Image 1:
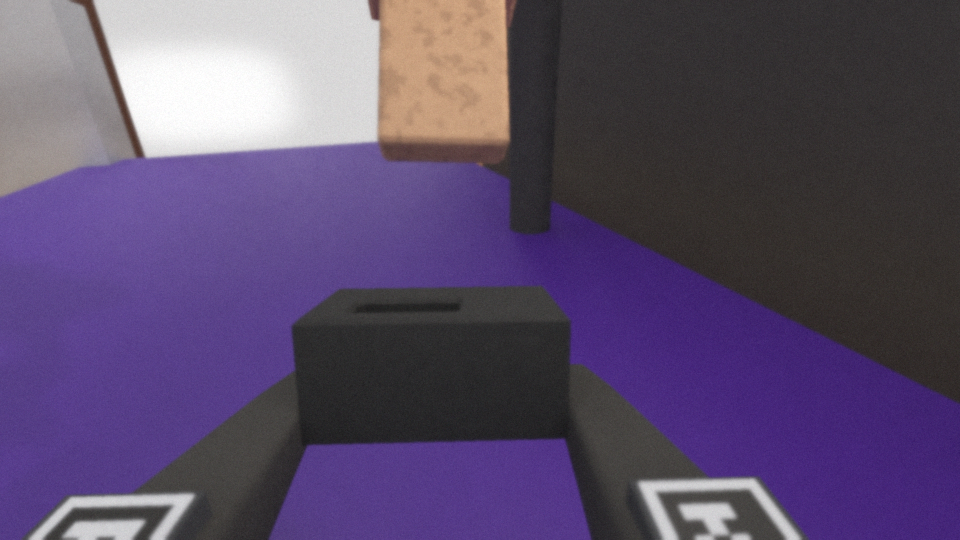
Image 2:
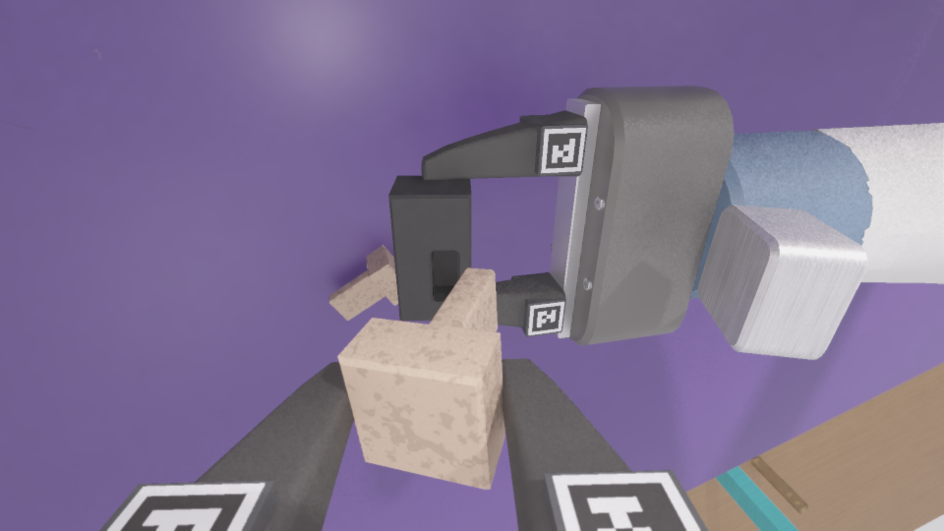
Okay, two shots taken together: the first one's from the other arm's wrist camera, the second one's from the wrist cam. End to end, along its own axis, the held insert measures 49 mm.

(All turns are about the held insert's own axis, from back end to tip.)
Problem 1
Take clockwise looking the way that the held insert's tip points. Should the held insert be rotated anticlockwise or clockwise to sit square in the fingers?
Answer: Clockwise
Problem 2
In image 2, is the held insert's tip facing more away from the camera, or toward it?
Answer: Away
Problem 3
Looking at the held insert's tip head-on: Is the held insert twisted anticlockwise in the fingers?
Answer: No
